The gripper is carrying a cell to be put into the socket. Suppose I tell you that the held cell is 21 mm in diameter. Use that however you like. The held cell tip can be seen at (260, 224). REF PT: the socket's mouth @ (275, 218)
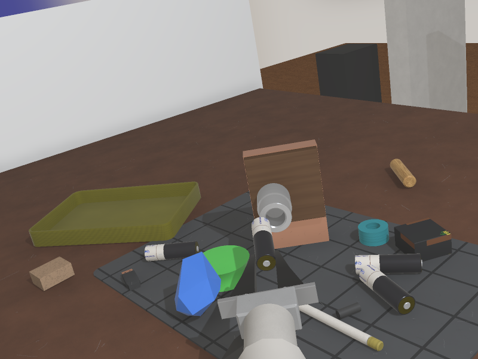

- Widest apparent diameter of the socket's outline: 20 px
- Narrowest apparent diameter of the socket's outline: 18 px
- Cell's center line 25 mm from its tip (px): (262, 237)
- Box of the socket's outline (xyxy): [265, 209, 285, 226]
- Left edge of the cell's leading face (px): (251, 225)
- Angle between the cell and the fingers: 9°
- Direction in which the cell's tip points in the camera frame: [-0.05, -0.48, 0.88]
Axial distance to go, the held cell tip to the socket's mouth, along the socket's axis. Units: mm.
Hard to tell from this far: probably 0 to 53 mm. A closer look would settle it.
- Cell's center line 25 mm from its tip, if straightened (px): (261, 235)
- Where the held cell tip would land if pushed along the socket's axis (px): (260, 223)
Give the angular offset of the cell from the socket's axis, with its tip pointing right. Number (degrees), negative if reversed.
-3
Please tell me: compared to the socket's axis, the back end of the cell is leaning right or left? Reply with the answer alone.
Right
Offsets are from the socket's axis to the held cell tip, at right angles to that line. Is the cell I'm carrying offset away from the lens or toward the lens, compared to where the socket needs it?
It's offset away from the lens.
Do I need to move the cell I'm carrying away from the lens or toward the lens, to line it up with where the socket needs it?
I need to move it toward the lens.
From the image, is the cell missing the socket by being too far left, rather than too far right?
Yes
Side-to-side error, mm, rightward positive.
-17.3 mm
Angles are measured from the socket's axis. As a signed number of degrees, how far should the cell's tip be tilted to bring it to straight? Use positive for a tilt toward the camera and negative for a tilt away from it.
-8°
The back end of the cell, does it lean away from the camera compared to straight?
Yes
